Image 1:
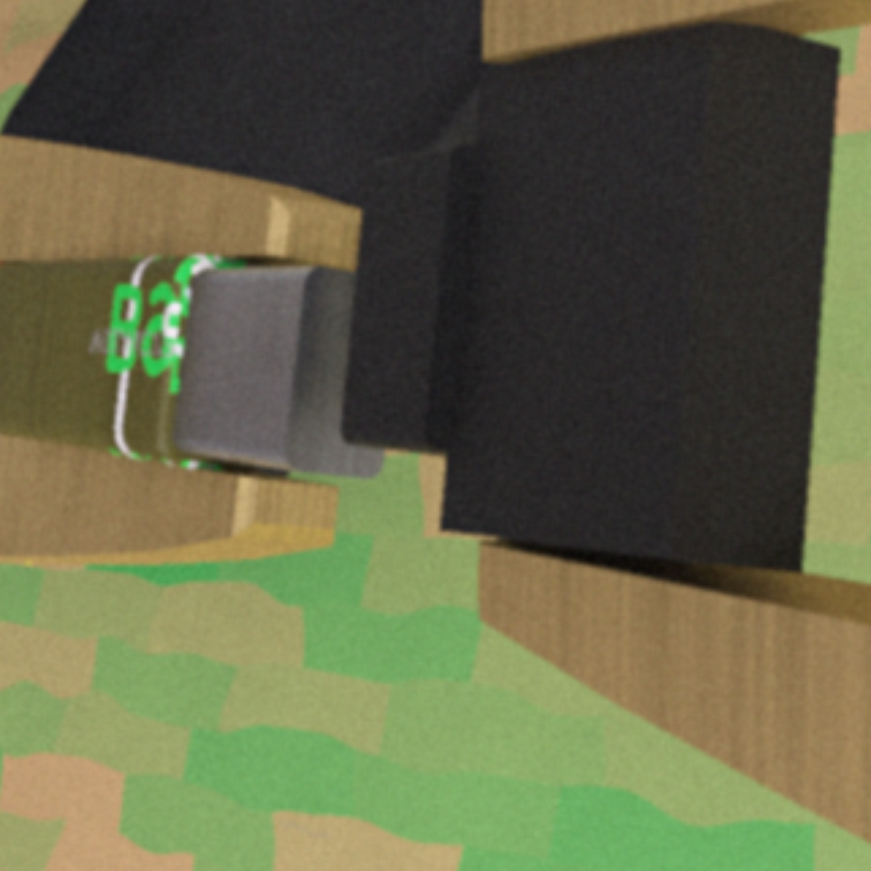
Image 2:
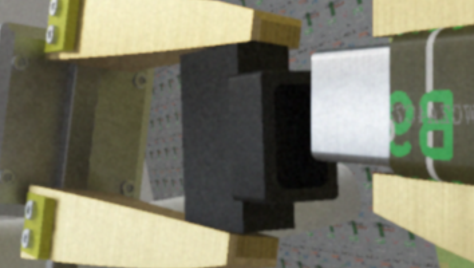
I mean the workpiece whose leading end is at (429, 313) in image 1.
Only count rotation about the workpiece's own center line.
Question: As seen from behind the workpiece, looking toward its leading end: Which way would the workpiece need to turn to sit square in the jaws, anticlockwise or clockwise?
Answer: Anticlockwise
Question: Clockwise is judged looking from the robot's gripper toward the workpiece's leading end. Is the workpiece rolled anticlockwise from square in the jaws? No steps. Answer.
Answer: No
